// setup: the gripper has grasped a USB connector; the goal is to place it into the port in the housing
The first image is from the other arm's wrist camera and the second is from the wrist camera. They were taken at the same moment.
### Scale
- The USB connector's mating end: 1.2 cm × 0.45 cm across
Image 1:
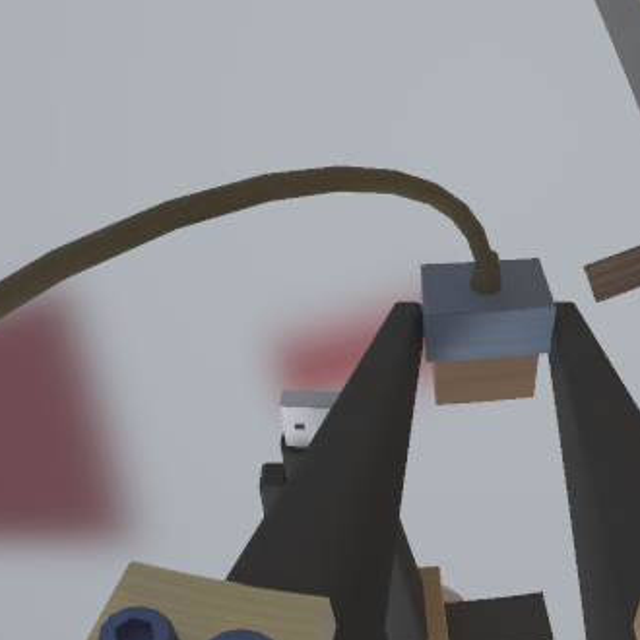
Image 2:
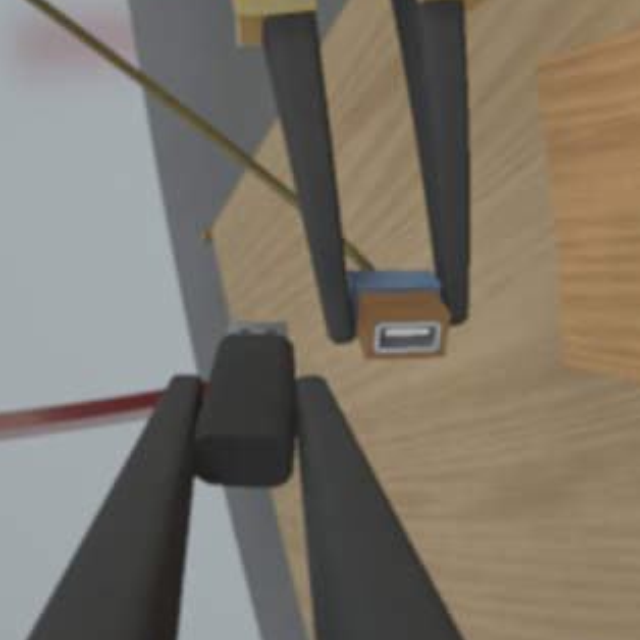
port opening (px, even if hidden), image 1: [481, 381]
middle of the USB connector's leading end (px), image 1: [311, 398]
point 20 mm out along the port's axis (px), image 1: [478, 442]
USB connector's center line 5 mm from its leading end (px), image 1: [314, 416]
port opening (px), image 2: [407, 337]
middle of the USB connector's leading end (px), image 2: [259, 331]
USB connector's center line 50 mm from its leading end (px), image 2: [242, 460]
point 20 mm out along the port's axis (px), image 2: [429, 383]
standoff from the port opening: 0.6 mm
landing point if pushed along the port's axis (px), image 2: [258, 329]
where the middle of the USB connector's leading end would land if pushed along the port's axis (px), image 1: [311, 396]
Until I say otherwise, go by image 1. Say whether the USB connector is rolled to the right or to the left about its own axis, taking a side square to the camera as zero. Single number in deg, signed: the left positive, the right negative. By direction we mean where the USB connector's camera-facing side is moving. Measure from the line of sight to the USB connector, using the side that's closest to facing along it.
9
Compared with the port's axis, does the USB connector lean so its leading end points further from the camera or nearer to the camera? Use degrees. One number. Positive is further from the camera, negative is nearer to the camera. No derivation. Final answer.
4
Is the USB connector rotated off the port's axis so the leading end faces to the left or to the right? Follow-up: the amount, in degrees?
right, 3°
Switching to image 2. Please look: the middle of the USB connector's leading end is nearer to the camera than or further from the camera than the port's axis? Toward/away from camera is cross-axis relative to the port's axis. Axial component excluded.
nearer
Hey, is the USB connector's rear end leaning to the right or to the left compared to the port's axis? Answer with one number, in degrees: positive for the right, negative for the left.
-2
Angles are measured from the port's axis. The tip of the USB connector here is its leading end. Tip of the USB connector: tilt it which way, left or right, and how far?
2° to the left
